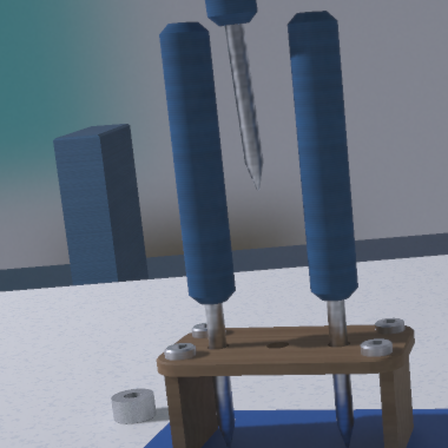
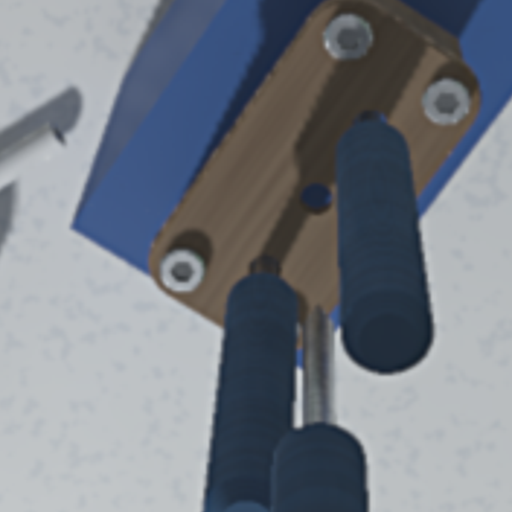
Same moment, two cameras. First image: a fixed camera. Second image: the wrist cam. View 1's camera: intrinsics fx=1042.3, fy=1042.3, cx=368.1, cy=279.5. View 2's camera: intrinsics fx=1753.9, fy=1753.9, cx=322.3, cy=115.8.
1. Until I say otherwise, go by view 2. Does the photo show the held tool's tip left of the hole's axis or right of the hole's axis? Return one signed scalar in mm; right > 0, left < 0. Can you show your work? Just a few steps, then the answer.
Tip at (318, 306), hole at (316, 199)
Gap along the axis ≈ 34.0 mm
Pushed straight in, it lands at (318, 206)
Its miss has a component of 1.9 px right
Scale that way ≈ 6.91 px/mm
Offset = 1.9 / 6.91 = 0.3 mm
Final answer: 0.3

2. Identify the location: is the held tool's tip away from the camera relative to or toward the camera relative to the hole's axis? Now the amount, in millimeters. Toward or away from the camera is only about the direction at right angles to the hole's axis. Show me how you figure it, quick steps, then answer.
View 2: tip at (318, 306), hole at (316, 199)
View 1: tip at (258, 190), hole at (277, 345)
Let g be the gap along the axis, d the offset away from view 2's camera, and s the offset to the right in view 2
s ≈ 0.3 mm
In view 2 it looks 13.5 mm out along the axis: 0.37 g + 0.93 d = 13.5
In view 1 it looks 32.6 mm out along the axis: 0.96 g - 0.08 d - 0.26 s = 32.6
Solving: g = 34.1 mm, d = 0.9 mm
Final answer: Away, 0.9 mm

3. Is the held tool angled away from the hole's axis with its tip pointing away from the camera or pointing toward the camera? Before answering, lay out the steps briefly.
If it were straight, the held tool would be seen about 25° from end-on
It's seen about 28° from end-on
Its tail end leans 28 - 25 = 3° away from the camera, so its tip points toward the camera
Final answer: Toward
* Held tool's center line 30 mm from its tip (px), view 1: (237, 43)
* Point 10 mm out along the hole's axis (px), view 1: (273, 300)
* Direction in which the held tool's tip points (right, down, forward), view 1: [0.12, 0.96, 0.24]
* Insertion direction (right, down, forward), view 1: [0.07, 0.97, 0.21]
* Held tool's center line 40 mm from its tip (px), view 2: (320, 485)
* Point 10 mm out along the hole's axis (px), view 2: (316, 225)
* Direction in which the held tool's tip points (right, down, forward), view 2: [-0.01, -0.37, 0.93]
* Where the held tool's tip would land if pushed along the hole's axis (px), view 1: (273, 346)

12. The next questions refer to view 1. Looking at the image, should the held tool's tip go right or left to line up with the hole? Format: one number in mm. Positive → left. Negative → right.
-1.0
